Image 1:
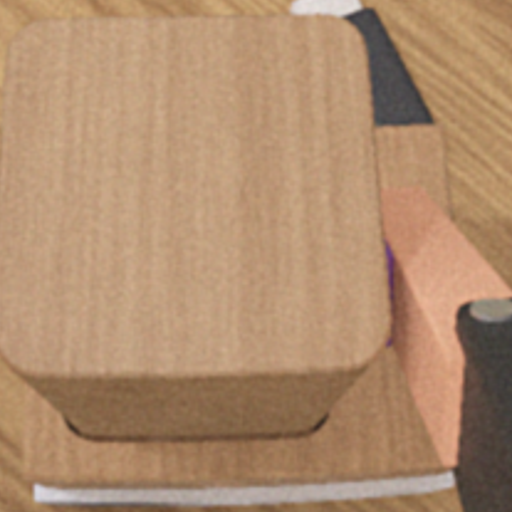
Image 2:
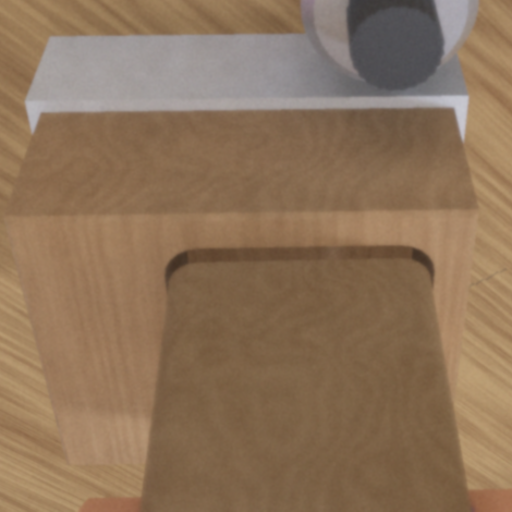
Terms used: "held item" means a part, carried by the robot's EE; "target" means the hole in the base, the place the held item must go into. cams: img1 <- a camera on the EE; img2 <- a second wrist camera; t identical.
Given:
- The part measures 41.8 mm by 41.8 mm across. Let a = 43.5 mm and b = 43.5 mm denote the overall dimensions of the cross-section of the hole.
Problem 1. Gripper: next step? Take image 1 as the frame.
It's lined up and straight, so guide it straight in.
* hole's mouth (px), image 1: (194, 313)
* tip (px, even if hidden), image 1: (194, 309)
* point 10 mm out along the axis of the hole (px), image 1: (194, 300)
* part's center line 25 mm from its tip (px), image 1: (192, 274)
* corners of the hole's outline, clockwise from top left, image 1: (65, 191), (318, 186), (333, 436), (60, 442)
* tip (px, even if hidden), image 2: (301, 351)
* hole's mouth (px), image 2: (301, 343)
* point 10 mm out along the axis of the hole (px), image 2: (301, 387)
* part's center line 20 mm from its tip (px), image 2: (303, 446)
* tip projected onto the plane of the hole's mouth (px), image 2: (301, 344)
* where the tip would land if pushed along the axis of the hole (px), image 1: (194, 312)
